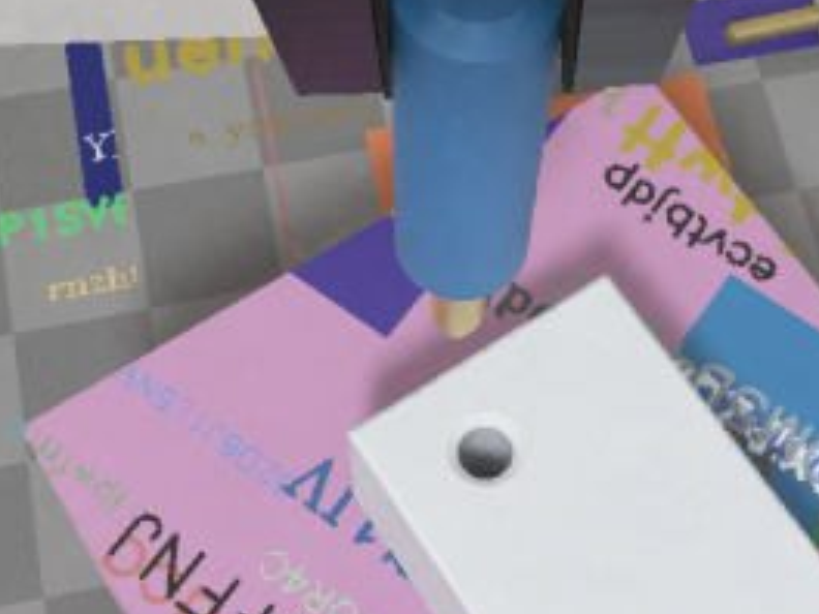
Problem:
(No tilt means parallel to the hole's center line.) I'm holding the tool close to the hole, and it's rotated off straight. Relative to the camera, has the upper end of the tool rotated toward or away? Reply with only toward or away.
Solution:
toward
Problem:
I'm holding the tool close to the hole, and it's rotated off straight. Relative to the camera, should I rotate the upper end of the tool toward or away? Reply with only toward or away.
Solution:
away
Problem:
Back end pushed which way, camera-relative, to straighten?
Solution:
Away from the camera.
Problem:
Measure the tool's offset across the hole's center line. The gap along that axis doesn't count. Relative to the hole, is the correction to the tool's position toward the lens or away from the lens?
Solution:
Toward the lens
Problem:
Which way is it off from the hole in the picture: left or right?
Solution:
Left
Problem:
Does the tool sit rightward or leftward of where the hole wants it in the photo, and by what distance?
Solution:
Leftward, 4.1 mm
